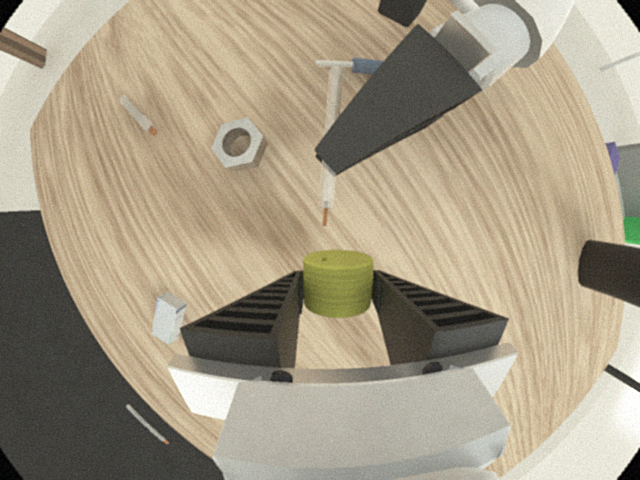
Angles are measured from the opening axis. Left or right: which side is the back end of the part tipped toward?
Right

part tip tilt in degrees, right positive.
-4

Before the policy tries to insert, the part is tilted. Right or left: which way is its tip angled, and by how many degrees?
Left, 4 degrees
